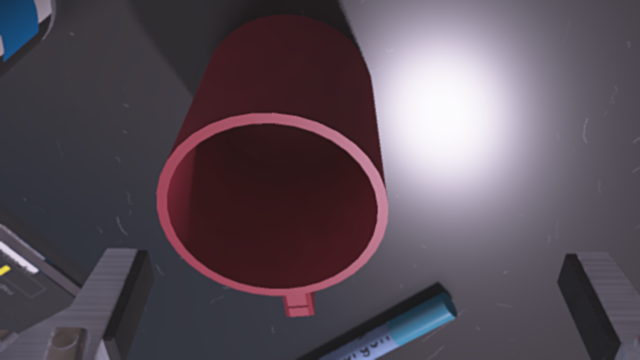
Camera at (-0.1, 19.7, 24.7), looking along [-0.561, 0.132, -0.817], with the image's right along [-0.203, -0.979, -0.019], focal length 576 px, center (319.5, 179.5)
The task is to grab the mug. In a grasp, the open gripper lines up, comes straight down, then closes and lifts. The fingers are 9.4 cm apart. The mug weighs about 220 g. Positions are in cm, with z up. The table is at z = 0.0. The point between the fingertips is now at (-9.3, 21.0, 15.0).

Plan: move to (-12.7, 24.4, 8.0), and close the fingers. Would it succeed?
Yes.

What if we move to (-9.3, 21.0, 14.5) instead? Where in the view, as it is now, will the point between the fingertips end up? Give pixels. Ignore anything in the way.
(354, 252)

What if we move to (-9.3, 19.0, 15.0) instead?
(442, 253)
